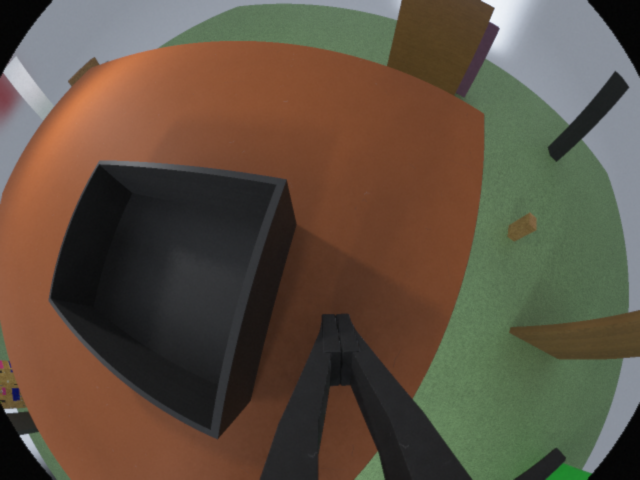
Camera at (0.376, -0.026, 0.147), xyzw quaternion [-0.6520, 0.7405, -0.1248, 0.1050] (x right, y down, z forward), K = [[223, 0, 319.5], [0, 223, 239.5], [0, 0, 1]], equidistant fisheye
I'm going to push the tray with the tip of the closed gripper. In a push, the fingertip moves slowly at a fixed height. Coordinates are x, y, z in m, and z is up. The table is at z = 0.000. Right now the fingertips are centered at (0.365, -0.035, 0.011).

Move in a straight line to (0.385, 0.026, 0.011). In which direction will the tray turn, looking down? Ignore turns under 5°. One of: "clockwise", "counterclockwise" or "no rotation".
no rotation
